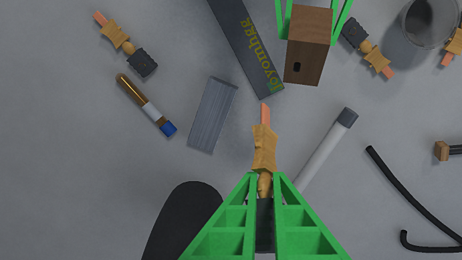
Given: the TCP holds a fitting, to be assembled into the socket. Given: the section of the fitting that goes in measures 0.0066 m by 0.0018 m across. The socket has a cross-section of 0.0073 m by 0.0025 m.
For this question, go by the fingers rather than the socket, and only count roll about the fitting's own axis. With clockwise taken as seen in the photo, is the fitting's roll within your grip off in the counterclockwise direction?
Yes
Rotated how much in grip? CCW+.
+23°
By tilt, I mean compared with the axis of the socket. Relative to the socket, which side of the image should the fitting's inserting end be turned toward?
Right
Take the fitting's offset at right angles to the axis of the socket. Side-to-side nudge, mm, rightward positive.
11 mm
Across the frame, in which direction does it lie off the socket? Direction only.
left
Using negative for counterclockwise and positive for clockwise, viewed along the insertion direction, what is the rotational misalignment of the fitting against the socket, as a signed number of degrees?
-24°
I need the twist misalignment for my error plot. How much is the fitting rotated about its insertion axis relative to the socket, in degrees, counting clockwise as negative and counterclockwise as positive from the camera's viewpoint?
24°
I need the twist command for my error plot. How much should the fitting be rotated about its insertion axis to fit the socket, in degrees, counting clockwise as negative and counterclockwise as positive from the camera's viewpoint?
-24°
